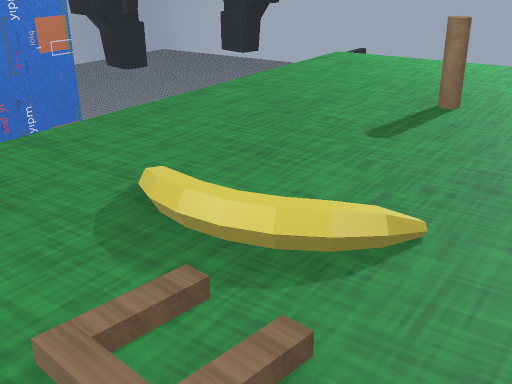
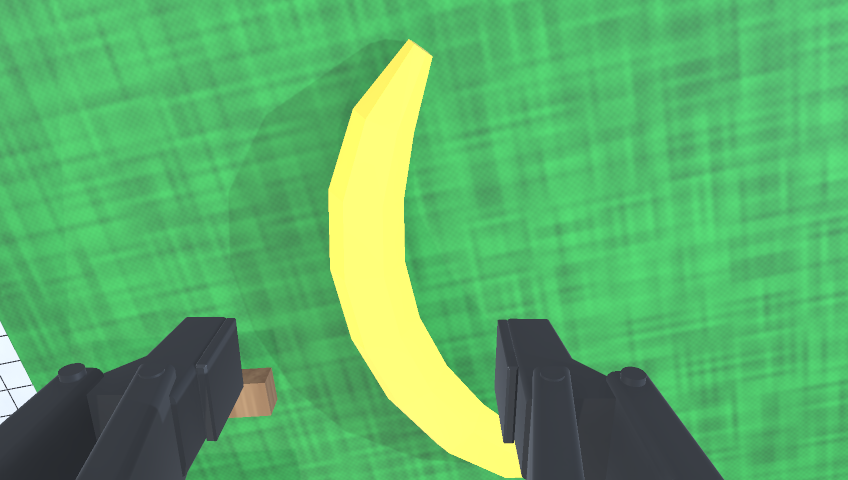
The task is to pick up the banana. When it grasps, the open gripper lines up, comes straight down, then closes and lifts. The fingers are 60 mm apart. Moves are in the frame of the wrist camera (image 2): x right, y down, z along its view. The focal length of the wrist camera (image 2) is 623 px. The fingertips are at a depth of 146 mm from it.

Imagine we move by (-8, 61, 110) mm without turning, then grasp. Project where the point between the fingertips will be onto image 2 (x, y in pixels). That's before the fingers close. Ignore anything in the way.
(373, 453)

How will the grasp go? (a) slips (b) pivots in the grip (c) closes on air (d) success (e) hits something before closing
e

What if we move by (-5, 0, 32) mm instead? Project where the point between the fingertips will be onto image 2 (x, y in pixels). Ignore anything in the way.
(361, 332)

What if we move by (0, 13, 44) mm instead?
(380, 369)

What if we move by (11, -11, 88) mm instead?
(417, 281)

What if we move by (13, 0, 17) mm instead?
(424, 341)

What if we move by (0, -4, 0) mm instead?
(367, 337)

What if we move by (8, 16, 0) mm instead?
(400, 420)
